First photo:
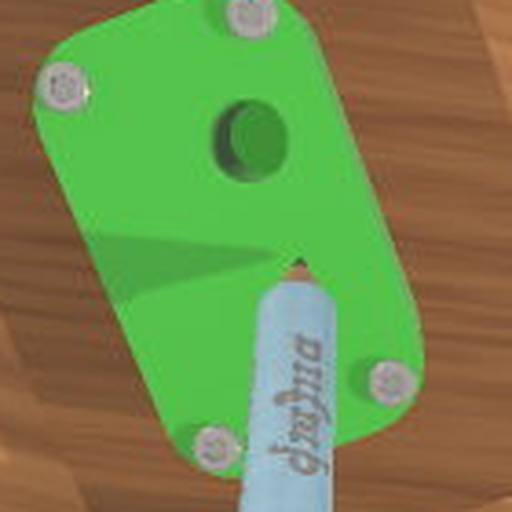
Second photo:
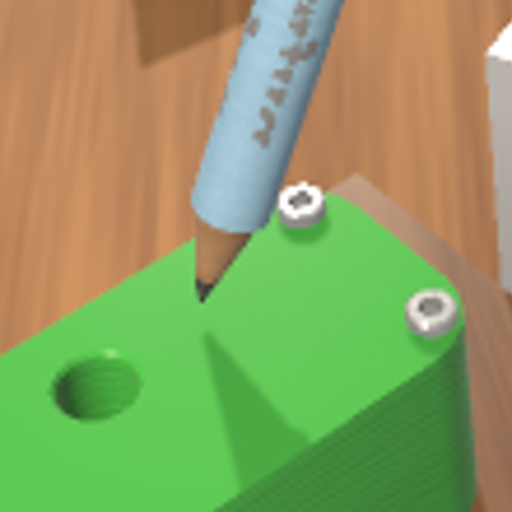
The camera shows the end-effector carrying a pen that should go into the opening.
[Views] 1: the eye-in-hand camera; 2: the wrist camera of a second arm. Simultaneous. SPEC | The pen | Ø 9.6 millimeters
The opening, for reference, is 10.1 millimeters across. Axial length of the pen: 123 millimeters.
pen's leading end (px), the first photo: (300, 261)
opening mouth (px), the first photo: (247, 143)
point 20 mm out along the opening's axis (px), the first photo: (232, 148)
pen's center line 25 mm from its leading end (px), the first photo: (294, 363)
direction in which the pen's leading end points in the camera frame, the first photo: [-0.04, -0.65, 0.76]
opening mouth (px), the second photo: (97, 385)
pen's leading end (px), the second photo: (200, 299)
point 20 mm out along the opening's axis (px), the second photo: (71, 263)
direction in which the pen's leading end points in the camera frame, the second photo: [-0.30, 0.84, 0.45]
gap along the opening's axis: 2.1 mm
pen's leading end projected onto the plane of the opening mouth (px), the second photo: (202, 311)
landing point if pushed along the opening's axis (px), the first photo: (301, 259)

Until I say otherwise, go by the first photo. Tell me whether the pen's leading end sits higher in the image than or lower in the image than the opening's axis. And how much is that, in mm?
14.6 mm lower

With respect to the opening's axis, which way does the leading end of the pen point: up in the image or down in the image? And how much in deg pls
23 degrees up

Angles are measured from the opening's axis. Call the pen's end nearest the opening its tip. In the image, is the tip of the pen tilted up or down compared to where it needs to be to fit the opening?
up

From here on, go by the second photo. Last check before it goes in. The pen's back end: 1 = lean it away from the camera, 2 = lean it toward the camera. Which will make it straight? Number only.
2

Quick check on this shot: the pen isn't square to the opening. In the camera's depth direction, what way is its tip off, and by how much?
Toward the camera, 4°

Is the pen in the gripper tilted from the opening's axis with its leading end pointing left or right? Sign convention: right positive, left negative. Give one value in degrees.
-22

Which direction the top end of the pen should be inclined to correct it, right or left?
It should be inclined to the left.
